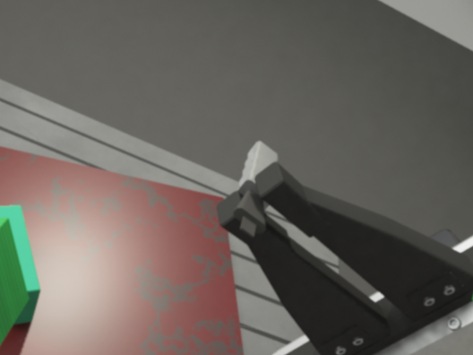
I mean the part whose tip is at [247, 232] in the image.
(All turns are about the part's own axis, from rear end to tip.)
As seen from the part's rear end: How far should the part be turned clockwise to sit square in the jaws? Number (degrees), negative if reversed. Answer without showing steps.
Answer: -12.6
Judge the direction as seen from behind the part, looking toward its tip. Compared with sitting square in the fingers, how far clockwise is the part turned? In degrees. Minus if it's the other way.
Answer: 12.6
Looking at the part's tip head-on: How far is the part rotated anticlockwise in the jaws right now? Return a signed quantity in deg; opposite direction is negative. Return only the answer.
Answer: 12.6
